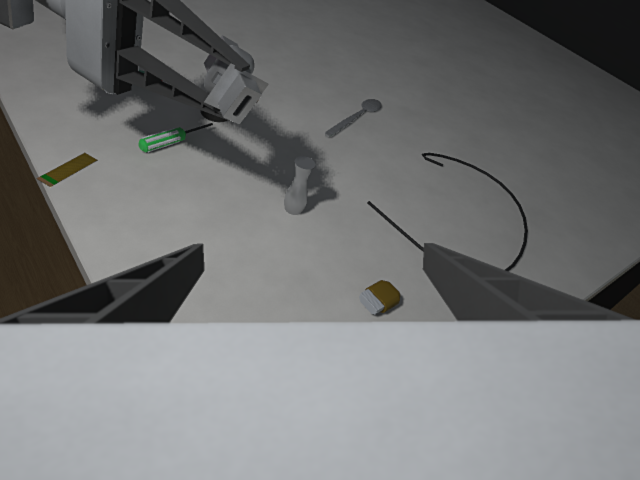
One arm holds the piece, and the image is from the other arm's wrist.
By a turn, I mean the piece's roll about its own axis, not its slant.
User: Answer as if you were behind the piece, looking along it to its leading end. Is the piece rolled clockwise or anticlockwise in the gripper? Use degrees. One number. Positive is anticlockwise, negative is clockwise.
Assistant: +21
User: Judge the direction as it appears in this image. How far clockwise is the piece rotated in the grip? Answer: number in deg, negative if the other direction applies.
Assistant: +21
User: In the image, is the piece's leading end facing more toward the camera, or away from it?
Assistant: toward
